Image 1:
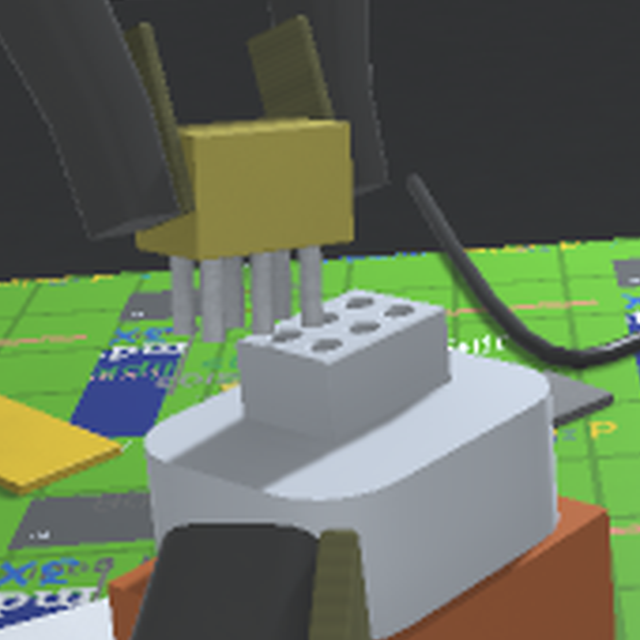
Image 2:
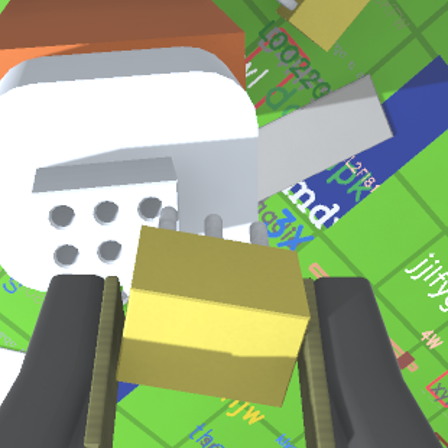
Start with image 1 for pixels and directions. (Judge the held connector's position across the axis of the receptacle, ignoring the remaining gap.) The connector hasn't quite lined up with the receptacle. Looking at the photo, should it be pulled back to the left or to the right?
It should be pulled back to the right.
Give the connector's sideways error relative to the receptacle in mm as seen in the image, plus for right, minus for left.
-13.3 mm
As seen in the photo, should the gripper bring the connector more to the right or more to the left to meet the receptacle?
It should bring it more to the right.
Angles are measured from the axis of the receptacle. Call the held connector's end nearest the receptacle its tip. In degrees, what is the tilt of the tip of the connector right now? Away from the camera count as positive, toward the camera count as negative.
-9°
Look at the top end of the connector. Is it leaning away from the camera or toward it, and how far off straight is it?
Away from the camera, 9 degrees
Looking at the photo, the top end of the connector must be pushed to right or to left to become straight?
left
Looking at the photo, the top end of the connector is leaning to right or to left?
right
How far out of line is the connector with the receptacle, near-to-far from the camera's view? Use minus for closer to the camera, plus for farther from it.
-11.6 mm
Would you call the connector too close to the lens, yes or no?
Yes
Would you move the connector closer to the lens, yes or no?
No
